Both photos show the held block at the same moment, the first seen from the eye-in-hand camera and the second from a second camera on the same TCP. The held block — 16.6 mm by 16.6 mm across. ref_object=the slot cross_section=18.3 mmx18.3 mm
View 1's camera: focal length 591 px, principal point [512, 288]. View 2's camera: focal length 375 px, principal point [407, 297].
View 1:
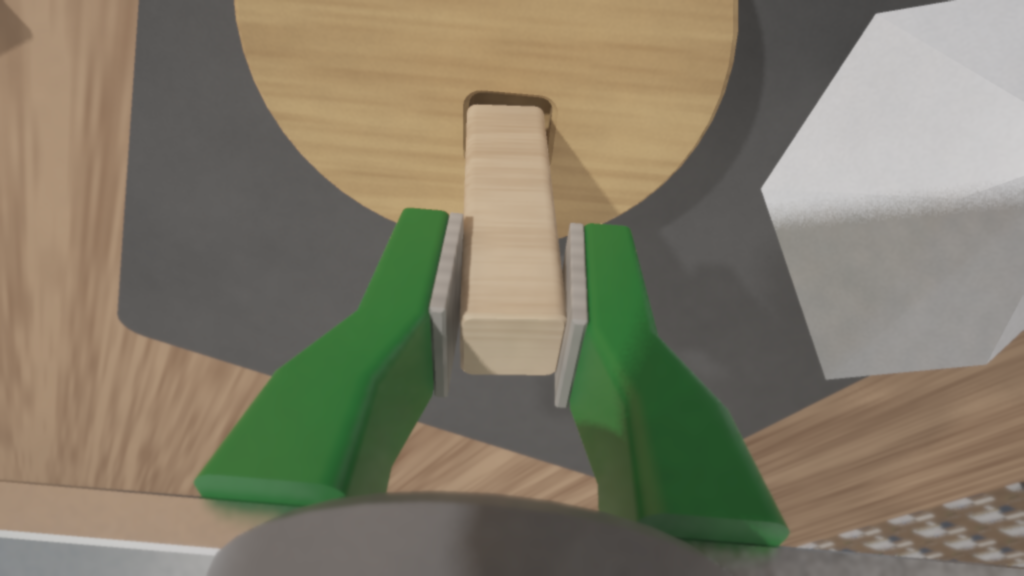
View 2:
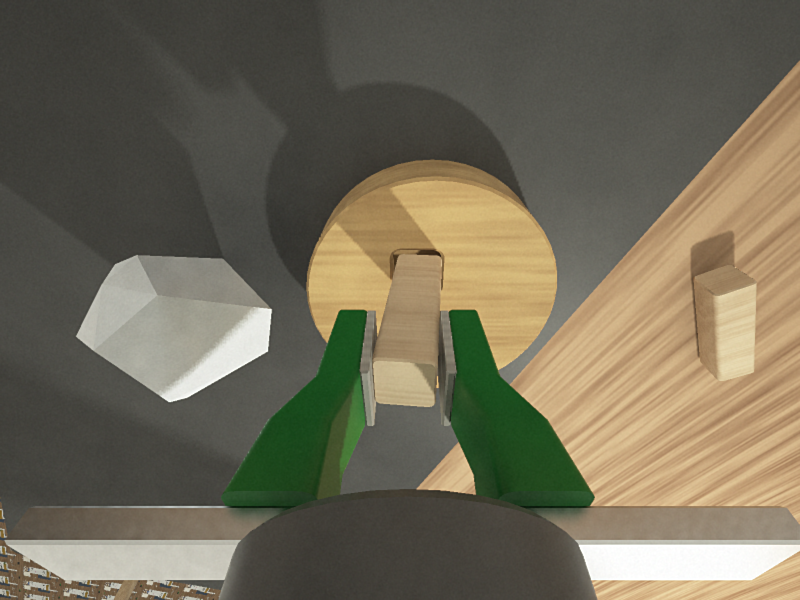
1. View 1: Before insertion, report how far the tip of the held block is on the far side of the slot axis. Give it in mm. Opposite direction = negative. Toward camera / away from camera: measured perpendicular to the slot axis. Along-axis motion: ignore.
0.3
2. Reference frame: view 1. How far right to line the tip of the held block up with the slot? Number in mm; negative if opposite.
1.0
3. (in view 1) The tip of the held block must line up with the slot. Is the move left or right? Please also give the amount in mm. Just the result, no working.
Right, 1.0 mm
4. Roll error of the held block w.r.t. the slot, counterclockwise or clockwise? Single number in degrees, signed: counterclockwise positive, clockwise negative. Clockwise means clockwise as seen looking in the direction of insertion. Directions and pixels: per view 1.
0.0
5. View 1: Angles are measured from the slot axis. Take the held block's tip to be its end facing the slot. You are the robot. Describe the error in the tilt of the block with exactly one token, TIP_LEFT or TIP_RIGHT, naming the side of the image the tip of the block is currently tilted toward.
TIP_LEFT
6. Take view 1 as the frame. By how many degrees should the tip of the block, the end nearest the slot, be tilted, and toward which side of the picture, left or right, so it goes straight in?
5.4° to the right
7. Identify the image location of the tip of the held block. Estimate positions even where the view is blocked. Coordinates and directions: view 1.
[504, 137]
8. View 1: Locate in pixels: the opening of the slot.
[508, 134]
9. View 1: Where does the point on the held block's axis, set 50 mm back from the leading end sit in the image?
[510, 310]
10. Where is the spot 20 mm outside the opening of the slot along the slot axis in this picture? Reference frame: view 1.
[502, 191]
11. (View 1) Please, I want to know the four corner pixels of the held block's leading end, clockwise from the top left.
[469, 105], [541, 107], [535, 165], [469, 164]
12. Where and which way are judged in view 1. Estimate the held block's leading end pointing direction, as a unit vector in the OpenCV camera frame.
[-0.03, -0.76, 0.65]
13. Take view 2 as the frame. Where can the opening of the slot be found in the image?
[416, 273]
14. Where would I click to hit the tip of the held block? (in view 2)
[419, 273]
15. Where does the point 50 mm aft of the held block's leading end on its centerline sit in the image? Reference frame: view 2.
[407, 363]
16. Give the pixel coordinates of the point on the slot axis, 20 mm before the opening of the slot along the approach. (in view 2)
[418, 301]
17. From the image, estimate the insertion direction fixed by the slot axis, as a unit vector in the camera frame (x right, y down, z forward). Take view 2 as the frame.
[0.00, -0.55, 0.84]
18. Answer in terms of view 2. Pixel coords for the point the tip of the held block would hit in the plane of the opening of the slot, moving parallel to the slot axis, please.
[419, 272]
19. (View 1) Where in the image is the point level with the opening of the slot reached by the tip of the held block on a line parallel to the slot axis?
[504, 134]
